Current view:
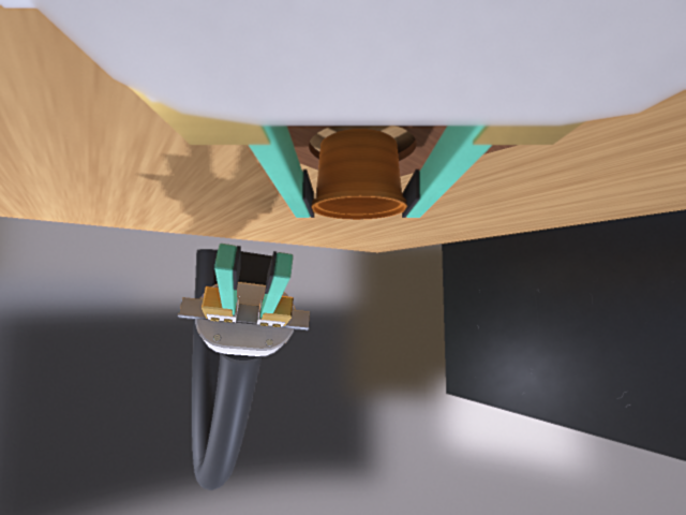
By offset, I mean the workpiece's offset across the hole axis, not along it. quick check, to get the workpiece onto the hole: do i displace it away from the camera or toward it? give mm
away from the camera, 2 mm
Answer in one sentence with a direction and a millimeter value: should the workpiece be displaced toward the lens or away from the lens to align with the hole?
It should be displaced 2 mm away from the lens.
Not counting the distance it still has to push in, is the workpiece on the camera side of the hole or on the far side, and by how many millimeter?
On the camera side, 2 mm.
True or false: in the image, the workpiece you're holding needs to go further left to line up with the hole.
False
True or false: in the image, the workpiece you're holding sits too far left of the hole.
True
